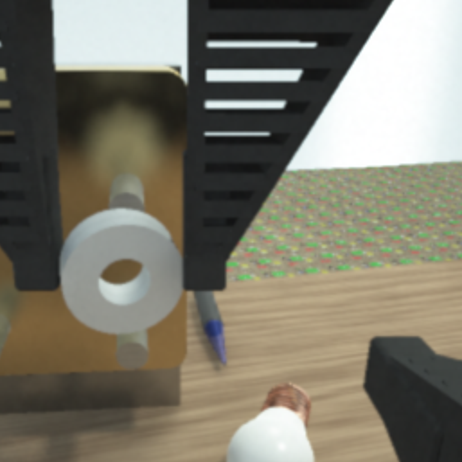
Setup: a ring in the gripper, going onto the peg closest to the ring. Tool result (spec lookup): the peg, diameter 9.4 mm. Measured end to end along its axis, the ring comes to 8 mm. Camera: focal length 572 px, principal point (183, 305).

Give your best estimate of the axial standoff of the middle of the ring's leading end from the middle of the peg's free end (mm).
38 mm
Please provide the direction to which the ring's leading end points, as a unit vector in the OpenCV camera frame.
[-0.23, -0.51, 0.83]
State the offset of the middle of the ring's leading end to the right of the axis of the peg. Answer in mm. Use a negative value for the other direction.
-1
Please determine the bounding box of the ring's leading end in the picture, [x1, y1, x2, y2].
[59, 208, 175, 313]
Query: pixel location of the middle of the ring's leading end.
(119, 263)
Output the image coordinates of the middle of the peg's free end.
(126, 210)
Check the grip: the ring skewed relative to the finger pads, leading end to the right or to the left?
Left
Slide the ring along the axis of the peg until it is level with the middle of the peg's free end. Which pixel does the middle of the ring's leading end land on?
(121, 210)
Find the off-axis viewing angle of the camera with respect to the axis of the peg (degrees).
15.8°
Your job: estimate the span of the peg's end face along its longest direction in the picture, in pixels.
36 px
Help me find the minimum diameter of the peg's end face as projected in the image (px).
35 px
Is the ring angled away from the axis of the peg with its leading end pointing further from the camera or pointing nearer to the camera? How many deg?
Nearer, 5.5°
